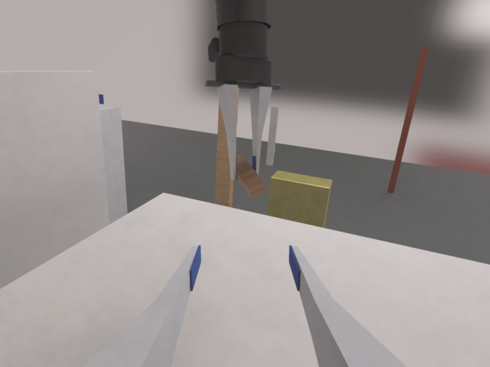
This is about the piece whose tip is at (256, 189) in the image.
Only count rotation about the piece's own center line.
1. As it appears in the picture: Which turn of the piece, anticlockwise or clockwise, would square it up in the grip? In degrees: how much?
24.6° clockwise

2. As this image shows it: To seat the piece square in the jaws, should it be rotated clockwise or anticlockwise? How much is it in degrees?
24.6° clockwise

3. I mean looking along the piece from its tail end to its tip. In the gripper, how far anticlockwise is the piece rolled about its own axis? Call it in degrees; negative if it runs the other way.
-24.6
